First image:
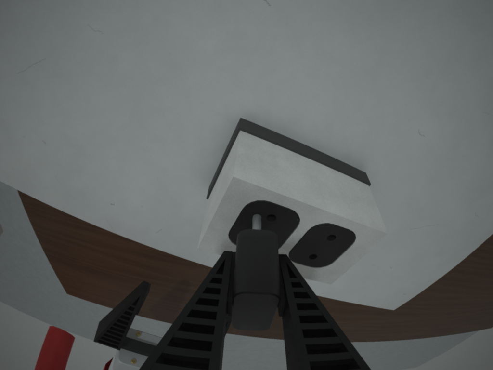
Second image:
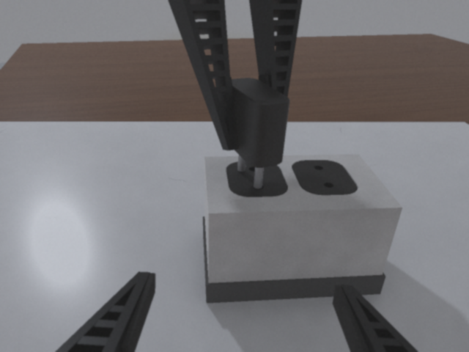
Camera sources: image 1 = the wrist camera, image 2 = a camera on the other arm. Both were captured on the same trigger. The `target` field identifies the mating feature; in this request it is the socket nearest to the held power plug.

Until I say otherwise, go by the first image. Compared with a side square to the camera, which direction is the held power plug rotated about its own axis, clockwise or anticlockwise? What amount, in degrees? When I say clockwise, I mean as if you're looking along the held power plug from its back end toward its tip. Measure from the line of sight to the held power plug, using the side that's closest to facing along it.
clockwise, 4 deg
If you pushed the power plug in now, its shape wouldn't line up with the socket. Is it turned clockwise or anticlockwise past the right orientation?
It's turned anticlockwise past it.
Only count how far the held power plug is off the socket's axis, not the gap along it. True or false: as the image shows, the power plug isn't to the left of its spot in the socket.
False
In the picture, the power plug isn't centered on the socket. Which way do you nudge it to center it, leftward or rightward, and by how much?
Rightward, 4 mm
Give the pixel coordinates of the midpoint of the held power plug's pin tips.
[255, 229]
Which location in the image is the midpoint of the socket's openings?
[263, 229]
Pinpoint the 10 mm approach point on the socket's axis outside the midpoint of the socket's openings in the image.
[262, 244]
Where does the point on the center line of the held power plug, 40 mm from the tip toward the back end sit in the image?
[254, 297]
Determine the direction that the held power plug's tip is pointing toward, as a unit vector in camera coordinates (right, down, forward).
[0.04, -0.63, 0.77]
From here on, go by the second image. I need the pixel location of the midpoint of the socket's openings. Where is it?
[255, 177]
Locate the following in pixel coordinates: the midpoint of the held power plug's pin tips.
[249, 178]
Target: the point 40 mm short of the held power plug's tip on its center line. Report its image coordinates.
[254, 106]
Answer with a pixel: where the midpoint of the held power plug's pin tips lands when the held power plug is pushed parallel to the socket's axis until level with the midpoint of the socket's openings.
[249, 178]
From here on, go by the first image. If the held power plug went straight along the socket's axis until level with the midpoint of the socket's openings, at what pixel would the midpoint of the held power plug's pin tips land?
[255, 228]
